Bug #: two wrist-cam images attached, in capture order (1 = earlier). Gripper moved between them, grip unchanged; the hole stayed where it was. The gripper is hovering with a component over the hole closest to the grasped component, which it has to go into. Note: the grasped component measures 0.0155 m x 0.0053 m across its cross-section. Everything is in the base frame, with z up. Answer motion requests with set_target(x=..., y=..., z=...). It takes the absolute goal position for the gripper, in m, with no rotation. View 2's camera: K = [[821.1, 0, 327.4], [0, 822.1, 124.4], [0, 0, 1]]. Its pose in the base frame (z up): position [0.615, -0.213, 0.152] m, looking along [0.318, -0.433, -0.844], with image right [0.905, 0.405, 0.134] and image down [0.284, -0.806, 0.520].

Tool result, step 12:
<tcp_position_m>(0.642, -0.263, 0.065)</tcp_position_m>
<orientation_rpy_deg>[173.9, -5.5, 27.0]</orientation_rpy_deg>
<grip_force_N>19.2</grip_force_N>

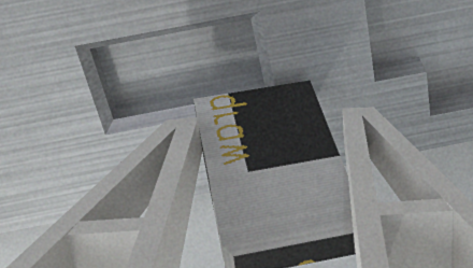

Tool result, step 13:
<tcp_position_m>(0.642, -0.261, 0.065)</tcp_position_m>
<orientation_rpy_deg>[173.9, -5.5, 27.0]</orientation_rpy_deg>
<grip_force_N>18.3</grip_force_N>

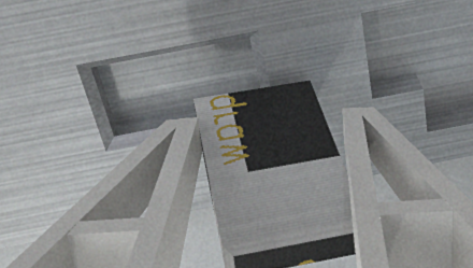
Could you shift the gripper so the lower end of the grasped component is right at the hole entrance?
set_target(x=0.633, y=-0.264, z=0.064)
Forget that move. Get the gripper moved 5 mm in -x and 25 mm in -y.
set_target(x=0.637, y=-0.286, z=0.065)
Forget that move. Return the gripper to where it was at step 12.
set_target(x=0.642, y=-0.263, z=0.065)
